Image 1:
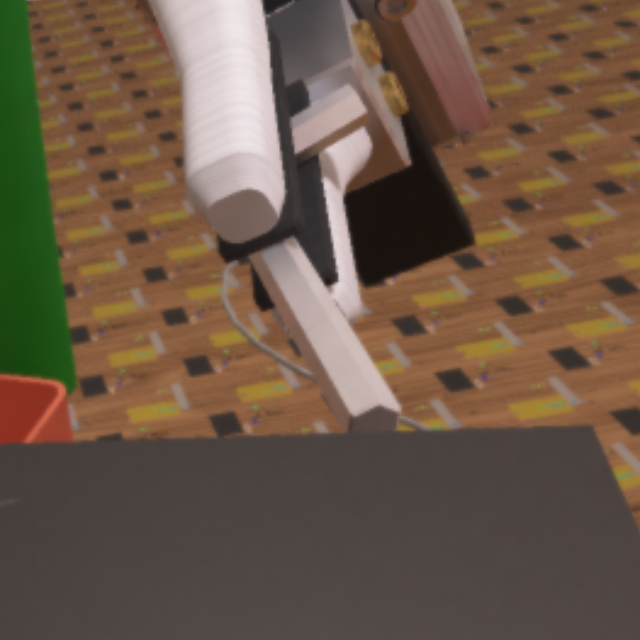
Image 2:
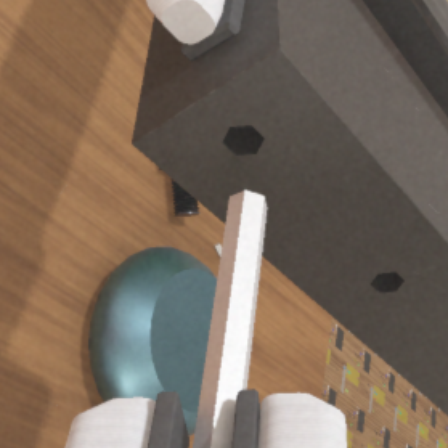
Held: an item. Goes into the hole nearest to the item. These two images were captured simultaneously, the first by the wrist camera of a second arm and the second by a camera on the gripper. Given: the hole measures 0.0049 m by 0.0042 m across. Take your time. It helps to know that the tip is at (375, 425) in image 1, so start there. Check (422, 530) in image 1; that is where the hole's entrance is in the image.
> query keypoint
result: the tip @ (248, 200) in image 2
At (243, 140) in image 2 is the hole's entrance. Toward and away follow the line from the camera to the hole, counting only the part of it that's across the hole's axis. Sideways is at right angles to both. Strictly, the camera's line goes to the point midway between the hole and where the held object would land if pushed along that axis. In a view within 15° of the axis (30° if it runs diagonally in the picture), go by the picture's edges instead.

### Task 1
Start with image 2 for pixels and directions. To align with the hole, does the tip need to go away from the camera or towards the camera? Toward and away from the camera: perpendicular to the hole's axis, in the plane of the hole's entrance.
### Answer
Towards
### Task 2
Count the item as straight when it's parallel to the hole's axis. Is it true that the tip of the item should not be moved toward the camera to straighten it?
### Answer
Yes
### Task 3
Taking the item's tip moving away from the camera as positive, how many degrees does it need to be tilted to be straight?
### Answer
12°
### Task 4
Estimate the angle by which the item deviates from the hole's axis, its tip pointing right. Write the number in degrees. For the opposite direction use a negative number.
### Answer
6
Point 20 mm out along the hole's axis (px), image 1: (357, 312)
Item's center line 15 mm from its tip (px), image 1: (308, 310)
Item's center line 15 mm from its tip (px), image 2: (232, 329)
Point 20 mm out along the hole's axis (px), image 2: (241, 273)
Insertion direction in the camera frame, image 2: [-0.07, -0.70, 0.71]
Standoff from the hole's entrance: 9.0 mm
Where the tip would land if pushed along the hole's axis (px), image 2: (249, 146)
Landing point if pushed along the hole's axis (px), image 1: (406, 531)
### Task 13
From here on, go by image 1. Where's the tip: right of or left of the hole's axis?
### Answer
Left
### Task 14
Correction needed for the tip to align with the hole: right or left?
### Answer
Right
